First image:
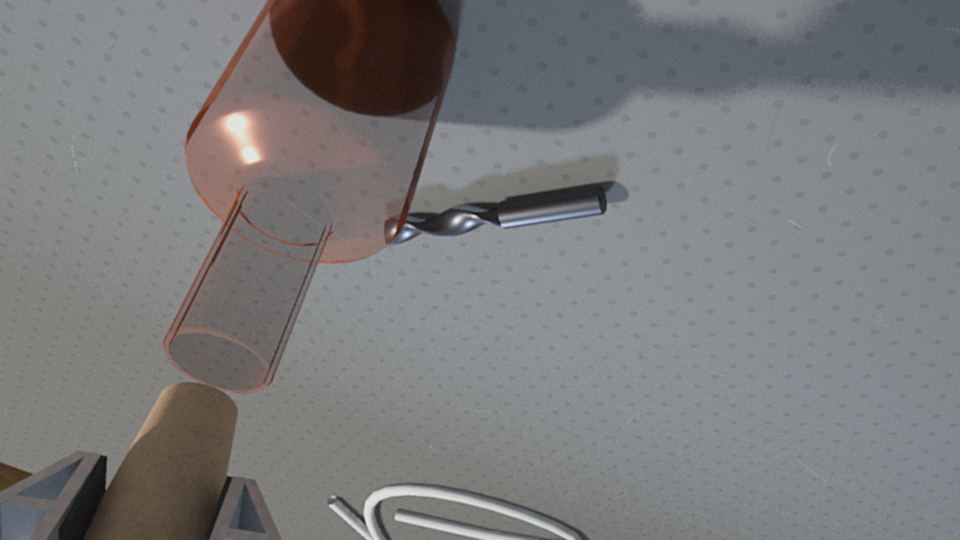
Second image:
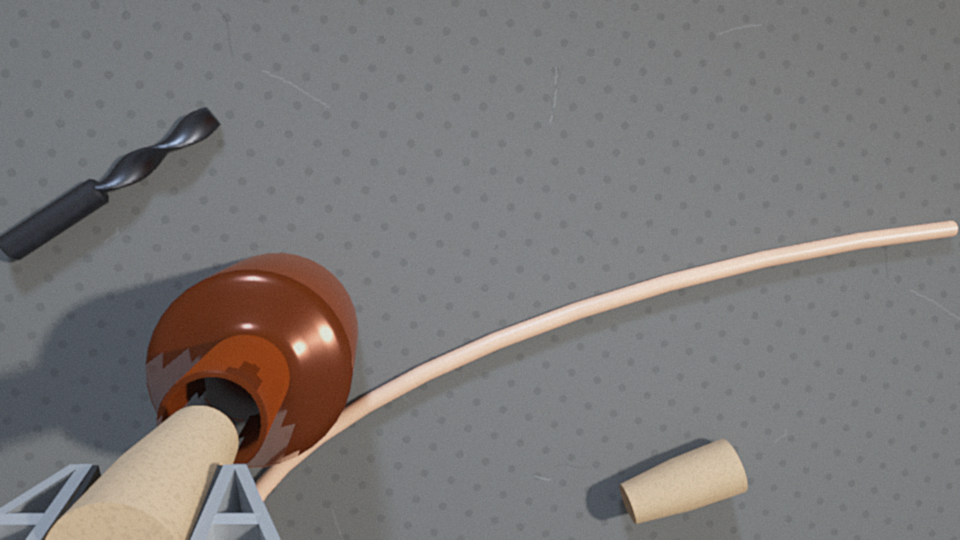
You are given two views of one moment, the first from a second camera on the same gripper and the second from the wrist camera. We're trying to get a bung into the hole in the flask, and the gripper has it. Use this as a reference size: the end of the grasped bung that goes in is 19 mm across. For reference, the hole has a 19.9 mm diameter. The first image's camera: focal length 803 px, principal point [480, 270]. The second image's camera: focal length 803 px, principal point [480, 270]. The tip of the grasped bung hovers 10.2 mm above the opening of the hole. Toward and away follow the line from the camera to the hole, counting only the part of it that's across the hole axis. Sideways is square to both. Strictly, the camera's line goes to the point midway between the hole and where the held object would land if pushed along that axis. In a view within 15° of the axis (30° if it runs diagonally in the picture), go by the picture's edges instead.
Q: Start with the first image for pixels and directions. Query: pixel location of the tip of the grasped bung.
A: [199, 406]

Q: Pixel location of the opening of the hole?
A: [218, 362]

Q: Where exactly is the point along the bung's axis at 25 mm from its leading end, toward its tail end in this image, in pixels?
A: [155, 526]

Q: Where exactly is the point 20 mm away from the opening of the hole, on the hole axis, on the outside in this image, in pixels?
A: [177, 453]

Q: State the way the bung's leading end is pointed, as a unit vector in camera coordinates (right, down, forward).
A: [0.04, -0.68, 0.73]

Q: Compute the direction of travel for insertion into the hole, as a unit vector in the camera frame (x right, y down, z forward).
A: [0.16, -0.75, 0.64]

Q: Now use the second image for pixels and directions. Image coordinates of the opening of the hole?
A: [212, 423]

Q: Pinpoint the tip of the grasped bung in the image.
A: [200, 440]

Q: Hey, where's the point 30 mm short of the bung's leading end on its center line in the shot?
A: [142, 523]

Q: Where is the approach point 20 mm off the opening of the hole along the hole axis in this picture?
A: [189, 454]

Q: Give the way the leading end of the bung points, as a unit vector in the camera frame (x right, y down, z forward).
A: [-0.03, -0.23, 0.97]

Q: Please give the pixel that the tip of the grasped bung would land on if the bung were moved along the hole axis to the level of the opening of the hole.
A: [211, 425]

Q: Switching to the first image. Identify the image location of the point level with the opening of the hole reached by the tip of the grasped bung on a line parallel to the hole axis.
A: [219, 362]

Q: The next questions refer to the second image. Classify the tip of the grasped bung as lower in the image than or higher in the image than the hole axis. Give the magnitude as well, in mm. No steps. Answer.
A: Lower, 0.4 mm

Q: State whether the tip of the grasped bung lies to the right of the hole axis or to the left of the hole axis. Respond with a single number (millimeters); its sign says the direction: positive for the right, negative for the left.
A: -0.2

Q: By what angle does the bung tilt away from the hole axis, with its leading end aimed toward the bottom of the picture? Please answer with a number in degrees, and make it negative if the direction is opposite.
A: -8

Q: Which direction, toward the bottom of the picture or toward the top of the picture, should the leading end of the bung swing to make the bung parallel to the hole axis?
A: Down

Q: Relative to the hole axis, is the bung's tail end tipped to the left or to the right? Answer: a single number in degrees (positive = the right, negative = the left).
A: -5

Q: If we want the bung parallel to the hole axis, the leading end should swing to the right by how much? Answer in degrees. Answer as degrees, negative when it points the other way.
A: -5
